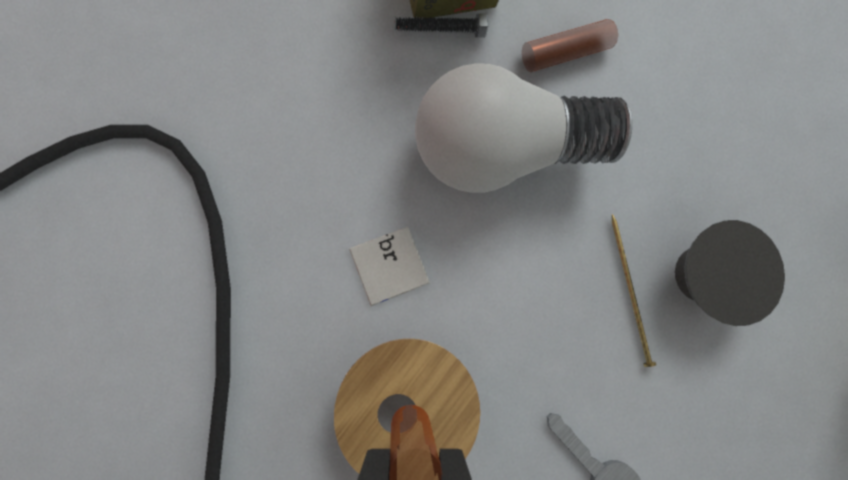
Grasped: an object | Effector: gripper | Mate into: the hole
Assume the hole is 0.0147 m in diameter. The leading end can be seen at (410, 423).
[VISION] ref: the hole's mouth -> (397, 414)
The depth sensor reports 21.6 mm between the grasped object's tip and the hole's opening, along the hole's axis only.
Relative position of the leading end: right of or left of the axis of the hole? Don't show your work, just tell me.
right
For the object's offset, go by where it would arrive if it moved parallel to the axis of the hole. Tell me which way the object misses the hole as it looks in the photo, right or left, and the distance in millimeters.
Right, 3 millimeters
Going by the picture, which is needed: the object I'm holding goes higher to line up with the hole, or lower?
lower
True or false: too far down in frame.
False
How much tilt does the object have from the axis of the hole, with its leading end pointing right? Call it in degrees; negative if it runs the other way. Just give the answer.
3
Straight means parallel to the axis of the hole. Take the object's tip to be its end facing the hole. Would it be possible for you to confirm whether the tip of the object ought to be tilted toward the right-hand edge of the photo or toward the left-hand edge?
It ought to be tilted toward the left-hand edge.
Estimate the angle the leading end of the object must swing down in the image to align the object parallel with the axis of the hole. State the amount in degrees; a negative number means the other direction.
1
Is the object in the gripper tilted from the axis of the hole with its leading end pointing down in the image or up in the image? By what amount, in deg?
1° up
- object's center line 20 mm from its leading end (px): (412, 446)
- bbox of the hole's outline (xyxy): [377, 393, 417, 435]
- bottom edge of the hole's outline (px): (397, 435)
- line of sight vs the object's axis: 17°
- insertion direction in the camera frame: [-0.11, 0.10, 0.99]
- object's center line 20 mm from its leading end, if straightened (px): (416, 443)
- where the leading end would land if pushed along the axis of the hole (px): (405, 407)
